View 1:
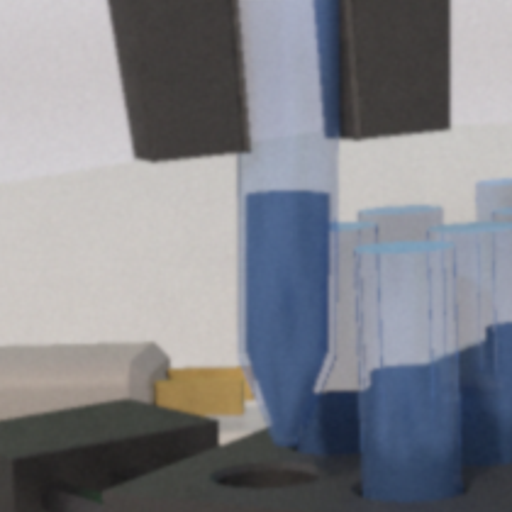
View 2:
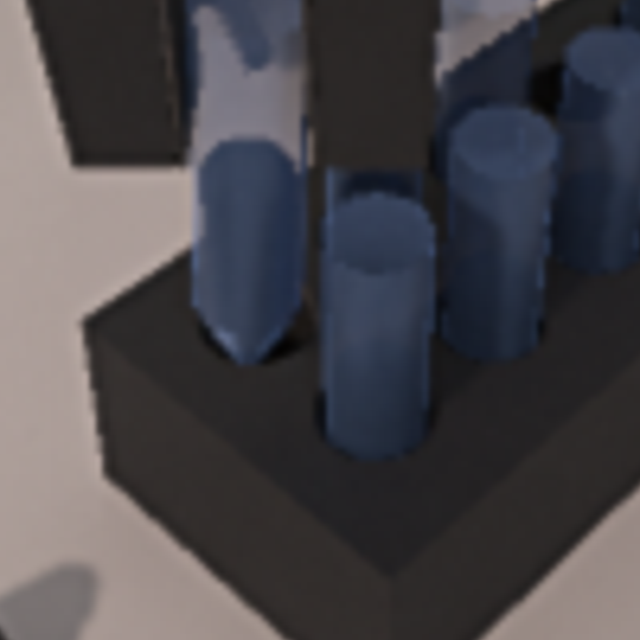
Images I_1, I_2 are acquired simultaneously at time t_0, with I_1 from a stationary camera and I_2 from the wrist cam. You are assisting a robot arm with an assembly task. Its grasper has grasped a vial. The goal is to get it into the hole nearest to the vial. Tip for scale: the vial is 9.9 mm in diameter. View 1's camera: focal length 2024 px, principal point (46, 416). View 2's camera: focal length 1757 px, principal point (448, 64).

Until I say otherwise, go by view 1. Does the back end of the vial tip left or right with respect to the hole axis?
Right
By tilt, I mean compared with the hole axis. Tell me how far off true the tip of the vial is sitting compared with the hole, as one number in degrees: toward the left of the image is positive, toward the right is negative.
3°
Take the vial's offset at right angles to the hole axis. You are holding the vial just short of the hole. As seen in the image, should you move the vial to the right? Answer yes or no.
No
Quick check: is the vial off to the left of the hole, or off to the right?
It's off to the right.
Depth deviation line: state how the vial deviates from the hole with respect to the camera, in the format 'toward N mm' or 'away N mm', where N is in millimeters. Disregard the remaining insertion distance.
toward 9.2 mm
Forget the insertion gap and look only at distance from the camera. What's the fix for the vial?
Move it away from the camera.
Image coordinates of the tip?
(286, 443)
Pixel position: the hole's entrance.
(267, 474)
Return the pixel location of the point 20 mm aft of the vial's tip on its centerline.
(287, 246)
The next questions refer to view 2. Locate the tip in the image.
(248, 355)
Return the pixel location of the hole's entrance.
(258, 317)
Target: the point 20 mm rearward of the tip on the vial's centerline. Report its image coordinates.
(248, 212)
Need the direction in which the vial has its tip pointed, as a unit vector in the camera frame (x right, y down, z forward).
[-0.07, 0.74, 0.67]
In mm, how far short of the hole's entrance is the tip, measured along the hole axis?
5.3 mm
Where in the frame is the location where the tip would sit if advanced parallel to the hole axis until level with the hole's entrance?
(250, 391)
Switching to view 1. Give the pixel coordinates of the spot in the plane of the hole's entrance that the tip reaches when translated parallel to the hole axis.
(288, 494)
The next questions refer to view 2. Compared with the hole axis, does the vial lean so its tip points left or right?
Left
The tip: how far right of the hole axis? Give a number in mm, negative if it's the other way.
-1.2
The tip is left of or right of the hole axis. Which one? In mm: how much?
1.2 mm left
